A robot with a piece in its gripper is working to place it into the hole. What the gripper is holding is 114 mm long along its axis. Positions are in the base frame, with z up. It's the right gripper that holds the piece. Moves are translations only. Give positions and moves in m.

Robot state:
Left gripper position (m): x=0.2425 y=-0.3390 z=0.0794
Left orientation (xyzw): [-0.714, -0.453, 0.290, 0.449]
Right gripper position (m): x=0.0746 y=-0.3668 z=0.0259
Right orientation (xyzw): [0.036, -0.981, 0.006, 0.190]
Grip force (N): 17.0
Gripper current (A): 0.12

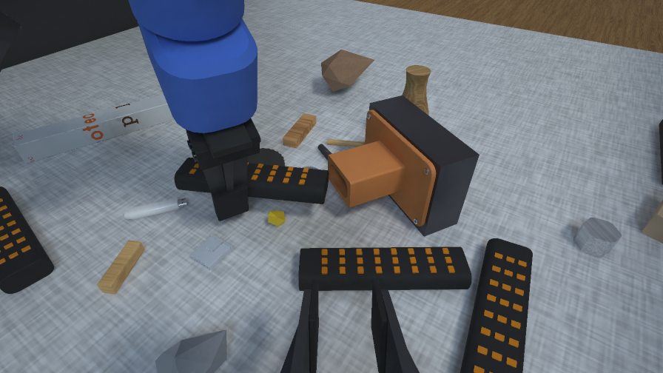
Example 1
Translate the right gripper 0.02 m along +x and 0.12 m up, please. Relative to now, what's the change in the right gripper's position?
x=0.0200 y=0.0000 z=0.1200
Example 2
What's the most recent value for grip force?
17.0 N
